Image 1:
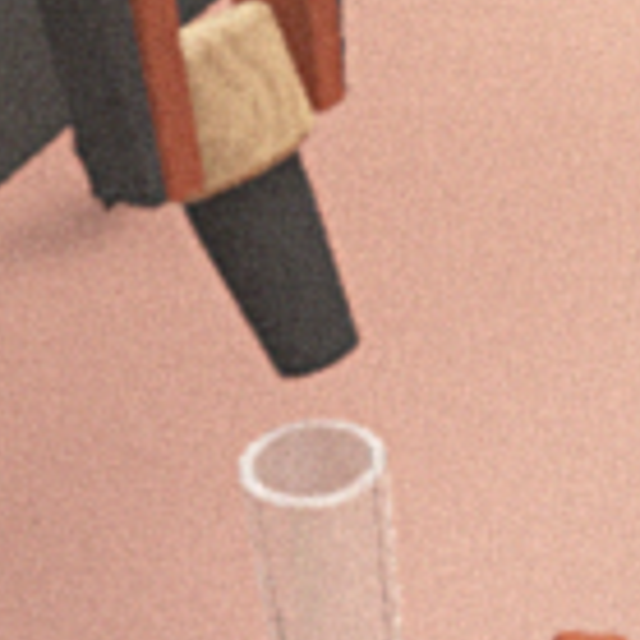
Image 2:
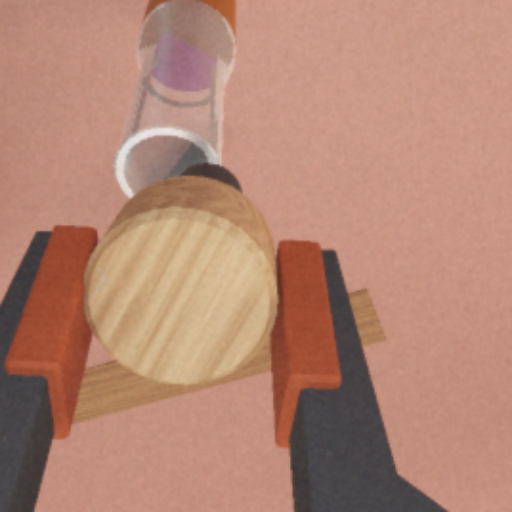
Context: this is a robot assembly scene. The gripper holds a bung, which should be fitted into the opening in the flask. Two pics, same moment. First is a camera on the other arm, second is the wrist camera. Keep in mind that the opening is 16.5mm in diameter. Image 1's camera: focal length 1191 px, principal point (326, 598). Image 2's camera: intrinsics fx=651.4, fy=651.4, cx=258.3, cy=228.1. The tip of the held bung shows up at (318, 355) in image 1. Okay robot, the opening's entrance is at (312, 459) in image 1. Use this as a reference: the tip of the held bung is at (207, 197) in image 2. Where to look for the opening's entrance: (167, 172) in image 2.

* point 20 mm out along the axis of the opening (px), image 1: (294, 325)
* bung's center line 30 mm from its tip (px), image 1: (220, 136)
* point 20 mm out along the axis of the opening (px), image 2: (157, 240)
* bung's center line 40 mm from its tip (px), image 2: (180, 298)
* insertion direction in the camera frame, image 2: [-0.02, -0.62, 0.79]
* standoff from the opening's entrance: 11.0 mm
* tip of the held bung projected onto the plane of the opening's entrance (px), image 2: (209, 162)
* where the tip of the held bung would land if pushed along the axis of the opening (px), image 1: (326, 425)

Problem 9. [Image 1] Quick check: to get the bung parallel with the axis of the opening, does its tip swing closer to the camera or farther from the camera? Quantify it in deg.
farther, 9.1 degrees

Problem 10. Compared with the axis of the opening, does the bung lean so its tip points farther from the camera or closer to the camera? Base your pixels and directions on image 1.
closer

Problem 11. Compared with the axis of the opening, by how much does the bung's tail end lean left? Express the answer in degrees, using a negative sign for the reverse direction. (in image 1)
+16.4

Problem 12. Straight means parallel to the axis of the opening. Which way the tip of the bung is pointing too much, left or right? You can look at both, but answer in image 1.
It points too much to the right.

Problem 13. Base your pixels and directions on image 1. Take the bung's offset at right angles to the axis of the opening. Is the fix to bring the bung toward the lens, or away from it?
Toward the lens, 7.8 mm.

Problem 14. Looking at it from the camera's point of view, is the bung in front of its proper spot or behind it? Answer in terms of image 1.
behind

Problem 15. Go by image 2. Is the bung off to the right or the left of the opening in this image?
The right

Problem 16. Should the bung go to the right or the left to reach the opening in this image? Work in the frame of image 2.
The left
